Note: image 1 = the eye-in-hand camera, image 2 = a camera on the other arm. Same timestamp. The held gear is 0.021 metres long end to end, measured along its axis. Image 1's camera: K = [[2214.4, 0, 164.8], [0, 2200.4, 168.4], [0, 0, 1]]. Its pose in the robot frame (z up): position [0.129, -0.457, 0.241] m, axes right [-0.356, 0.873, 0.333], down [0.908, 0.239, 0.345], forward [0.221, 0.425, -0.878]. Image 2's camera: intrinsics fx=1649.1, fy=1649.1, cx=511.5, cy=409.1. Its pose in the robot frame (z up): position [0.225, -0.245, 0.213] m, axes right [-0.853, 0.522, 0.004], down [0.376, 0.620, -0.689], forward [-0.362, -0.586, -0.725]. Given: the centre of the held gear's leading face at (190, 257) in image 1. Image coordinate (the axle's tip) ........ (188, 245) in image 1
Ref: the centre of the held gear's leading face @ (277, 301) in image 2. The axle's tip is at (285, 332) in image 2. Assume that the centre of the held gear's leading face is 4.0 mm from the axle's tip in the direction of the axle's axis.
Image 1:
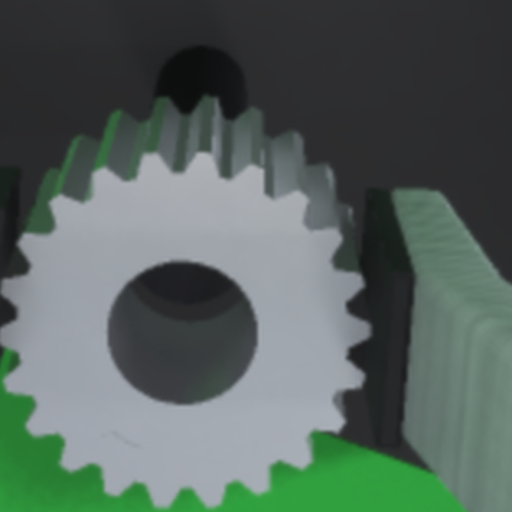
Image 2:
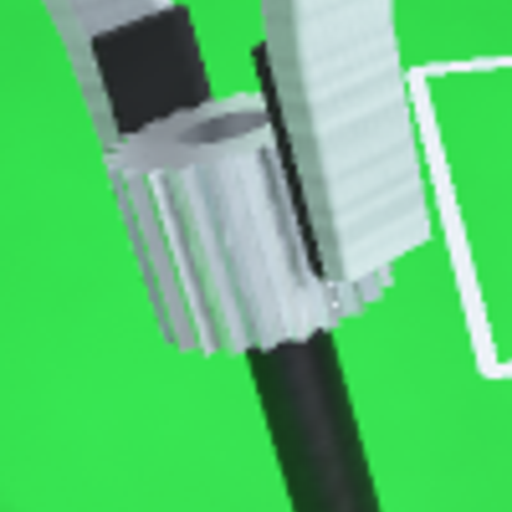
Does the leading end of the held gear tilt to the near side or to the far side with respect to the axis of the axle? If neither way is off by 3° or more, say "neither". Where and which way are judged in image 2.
neither

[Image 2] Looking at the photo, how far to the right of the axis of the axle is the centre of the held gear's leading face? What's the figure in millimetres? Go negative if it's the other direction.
0.1

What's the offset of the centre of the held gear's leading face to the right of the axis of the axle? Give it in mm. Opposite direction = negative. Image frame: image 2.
0.1

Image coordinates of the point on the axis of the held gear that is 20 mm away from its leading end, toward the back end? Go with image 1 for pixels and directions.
(182, 329)

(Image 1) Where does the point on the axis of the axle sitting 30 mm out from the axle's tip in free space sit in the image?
(179, 354)

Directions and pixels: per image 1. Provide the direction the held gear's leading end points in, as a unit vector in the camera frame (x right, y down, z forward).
[0.04, -0.22, 0.97]

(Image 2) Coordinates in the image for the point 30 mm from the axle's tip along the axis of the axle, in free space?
(213, 81)

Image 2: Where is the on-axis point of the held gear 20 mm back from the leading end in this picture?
(228, 134)

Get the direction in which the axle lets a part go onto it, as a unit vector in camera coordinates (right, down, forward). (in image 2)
[0.20, 0.88, 0.44]

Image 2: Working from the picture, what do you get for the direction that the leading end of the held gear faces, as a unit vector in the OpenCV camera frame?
[0.20, 0.88, 0.44]

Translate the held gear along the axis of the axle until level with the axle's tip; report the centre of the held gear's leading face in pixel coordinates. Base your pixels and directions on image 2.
(286, 333)

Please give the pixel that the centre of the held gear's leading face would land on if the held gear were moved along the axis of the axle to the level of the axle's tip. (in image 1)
(191, 245)
